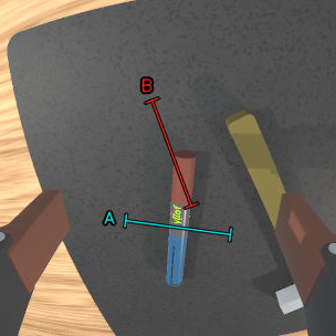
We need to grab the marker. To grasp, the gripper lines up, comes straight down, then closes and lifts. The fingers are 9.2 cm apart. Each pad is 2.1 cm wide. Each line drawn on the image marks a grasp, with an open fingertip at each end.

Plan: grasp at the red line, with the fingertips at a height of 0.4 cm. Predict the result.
A finger hits the marker on the way in.
